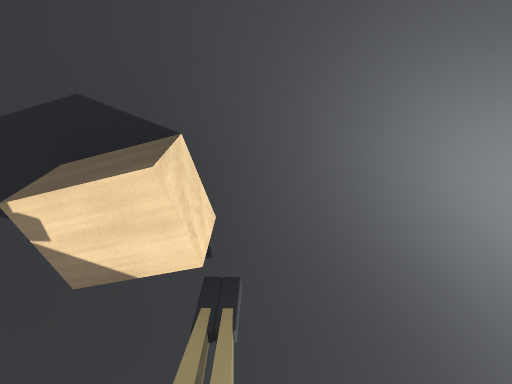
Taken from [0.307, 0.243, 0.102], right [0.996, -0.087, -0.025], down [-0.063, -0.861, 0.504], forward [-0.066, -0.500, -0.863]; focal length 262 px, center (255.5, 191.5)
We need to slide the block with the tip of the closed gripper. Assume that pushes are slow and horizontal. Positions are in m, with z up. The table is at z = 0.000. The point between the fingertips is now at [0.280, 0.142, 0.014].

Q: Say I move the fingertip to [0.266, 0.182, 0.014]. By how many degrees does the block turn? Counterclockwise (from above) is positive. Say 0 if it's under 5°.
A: 17

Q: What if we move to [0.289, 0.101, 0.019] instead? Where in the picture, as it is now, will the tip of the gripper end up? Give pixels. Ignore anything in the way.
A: [249, 341]
